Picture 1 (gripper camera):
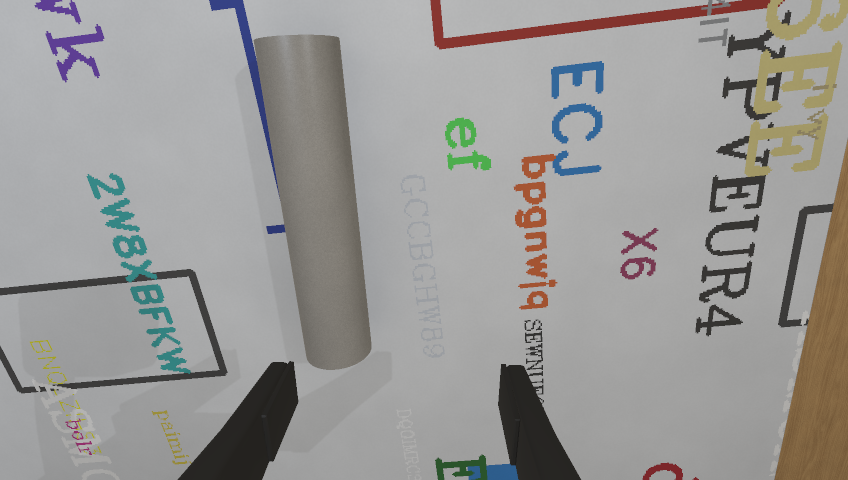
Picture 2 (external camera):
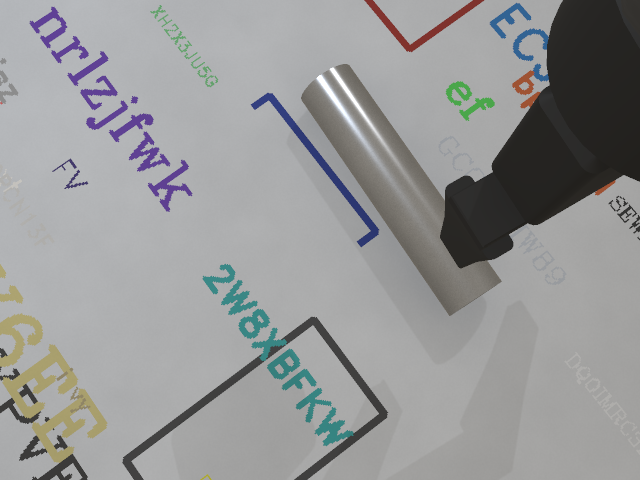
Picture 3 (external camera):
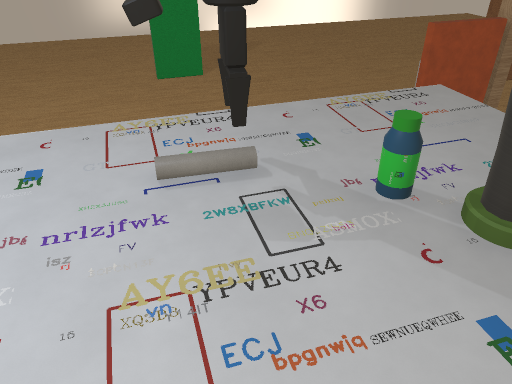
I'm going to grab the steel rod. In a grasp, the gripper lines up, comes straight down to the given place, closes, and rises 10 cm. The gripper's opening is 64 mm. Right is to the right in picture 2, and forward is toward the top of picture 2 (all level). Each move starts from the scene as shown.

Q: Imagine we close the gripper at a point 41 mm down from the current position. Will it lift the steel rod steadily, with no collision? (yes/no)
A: no

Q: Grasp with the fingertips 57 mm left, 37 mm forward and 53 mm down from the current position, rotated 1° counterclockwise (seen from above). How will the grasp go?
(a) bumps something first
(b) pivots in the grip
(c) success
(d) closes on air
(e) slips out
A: c

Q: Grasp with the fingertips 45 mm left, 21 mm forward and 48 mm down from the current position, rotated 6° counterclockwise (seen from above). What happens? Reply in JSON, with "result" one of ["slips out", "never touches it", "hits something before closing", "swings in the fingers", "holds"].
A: {"result": "holds"}

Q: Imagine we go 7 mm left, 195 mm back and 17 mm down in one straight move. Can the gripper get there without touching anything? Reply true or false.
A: false

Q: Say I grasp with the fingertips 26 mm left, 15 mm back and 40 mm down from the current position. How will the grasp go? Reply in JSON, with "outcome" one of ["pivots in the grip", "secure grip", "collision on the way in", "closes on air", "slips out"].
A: {"outcome": "slips out"}

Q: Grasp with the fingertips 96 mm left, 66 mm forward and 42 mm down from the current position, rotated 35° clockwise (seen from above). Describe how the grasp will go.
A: A finger hits the steel rod on the way in.
